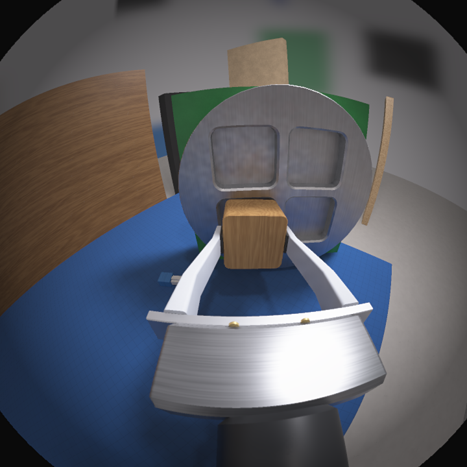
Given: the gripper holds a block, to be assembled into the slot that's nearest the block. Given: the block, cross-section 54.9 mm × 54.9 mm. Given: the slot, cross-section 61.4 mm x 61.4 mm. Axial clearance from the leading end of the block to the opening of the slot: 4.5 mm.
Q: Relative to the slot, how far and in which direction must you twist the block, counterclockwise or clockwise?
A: Twist it 3.1° counterclockwise.

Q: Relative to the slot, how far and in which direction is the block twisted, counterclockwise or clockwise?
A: It's twisted 3.1° clockwise.

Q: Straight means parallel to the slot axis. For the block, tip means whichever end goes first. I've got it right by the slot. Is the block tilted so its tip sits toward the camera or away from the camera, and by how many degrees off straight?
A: Tip away from the camera, 9.0°

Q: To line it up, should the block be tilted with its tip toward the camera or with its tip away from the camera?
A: Tilt it 9.0° with its tip toward the camera.

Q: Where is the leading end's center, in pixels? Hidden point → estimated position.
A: [250, 223]

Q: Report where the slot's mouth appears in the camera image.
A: [247, 223]

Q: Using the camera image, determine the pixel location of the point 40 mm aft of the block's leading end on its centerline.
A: [254, 241]

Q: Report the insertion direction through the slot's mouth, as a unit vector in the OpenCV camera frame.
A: [0.00, -0.61, 0.79]

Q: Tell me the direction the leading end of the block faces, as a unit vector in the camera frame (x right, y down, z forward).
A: [0.00, -0.48, 0.88]

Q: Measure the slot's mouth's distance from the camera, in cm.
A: 20.6 cm

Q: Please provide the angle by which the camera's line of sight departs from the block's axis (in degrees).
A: 24.8°

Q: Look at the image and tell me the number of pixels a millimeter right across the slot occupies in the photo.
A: 0.9

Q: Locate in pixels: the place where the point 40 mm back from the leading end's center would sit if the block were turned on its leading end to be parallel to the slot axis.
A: [253, 247]

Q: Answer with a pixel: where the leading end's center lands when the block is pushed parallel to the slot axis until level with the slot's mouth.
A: [250, 221]
